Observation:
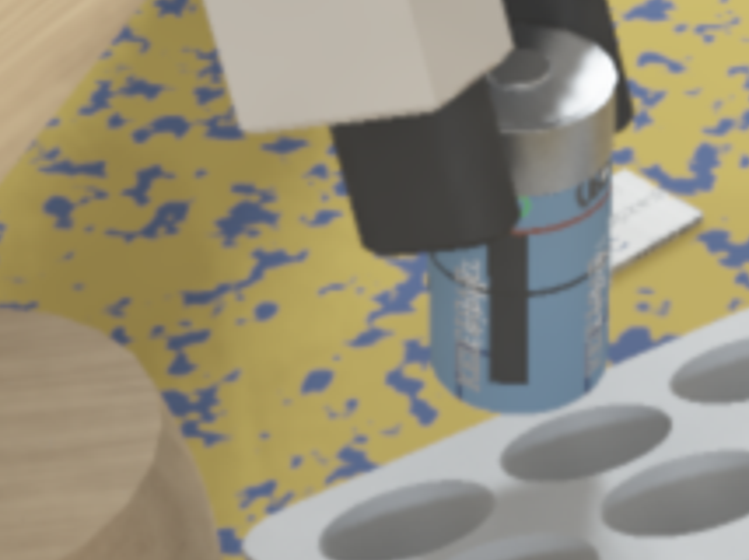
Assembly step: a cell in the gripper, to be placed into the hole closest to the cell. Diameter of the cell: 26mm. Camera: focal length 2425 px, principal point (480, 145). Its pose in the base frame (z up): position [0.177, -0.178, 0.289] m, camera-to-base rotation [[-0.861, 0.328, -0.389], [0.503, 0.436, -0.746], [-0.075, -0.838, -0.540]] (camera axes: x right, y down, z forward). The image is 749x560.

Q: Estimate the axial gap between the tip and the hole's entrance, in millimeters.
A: 15.9 mm
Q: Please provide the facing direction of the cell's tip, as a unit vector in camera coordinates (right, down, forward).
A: [0.01, 0.81, 0.59]
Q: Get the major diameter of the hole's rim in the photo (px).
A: 178 px
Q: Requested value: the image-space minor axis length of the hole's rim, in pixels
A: 67 px
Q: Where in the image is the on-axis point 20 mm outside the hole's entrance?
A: (553, 317)
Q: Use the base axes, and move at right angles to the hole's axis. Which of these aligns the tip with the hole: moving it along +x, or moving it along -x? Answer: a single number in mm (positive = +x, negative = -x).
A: -6.3
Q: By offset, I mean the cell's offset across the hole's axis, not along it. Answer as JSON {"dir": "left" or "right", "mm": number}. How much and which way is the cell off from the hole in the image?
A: {"dir": "left", "mm": 6.3}
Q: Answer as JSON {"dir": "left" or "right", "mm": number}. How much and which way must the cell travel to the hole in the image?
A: {"dir": "right", "mm": 6.3}
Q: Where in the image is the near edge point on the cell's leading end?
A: (526, 417)
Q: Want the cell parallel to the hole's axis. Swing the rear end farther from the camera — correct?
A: yes
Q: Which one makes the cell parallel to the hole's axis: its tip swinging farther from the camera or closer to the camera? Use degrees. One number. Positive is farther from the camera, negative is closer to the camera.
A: -22
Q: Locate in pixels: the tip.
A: (518, 356)
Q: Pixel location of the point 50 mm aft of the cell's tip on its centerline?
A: (518, 74)
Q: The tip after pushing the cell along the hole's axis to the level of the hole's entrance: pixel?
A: (544, 455)
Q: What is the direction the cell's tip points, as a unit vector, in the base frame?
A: [0.03, -0.08, -1.00]
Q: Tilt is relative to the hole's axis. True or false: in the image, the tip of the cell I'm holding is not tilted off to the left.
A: False
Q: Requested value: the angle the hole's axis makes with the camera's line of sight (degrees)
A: 68 deg
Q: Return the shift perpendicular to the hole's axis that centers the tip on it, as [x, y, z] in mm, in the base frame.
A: [-6.3, 1.3, 0.5]
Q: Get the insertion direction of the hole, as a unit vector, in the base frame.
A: [0.00, 0.35, -0.94]
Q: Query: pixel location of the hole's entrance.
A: (585, 441)
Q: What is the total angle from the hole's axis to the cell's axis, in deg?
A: 25 deg
